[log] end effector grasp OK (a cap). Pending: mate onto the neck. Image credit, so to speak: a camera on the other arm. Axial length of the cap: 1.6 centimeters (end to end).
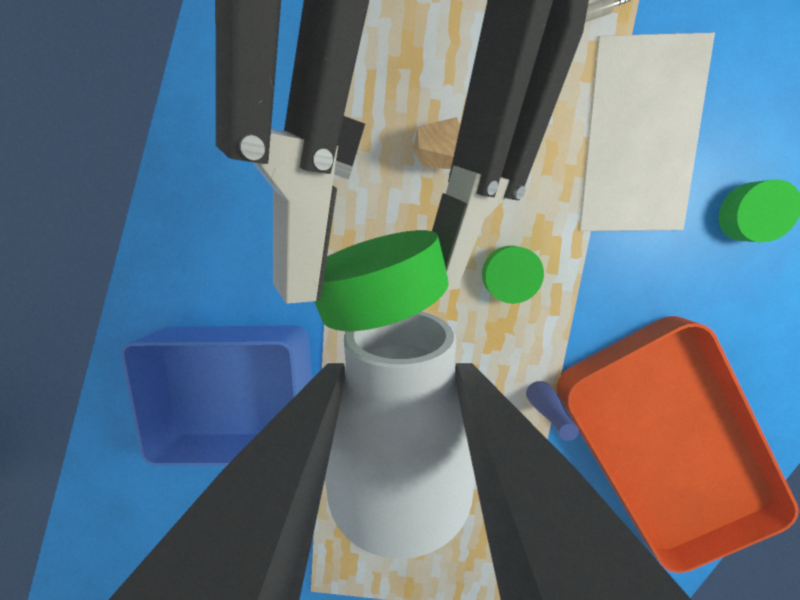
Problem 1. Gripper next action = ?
Swing the cap's rear end 16 deg right and 2 deg toward the camera, pivoting on its leading end. Move the cap 5 mm right and 3 mm toward the camera. Then guide it straight on.
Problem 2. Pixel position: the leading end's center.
[384, 297]
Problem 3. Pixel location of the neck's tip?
[400, 333]
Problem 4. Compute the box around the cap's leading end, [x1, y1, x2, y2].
[322, 271, 448, 331]
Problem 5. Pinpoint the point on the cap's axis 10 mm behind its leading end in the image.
[376, 271]
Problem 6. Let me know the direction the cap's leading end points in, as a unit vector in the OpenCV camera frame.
[0.27, 0.89, 0.37]
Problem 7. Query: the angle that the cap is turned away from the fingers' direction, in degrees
29
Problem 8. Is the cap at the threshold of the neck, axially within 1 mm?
No
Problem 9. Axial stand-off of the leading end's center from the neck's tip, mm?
13 mm
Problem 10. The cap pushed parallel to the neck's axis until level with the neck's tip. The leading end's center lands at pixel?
[385, 329]
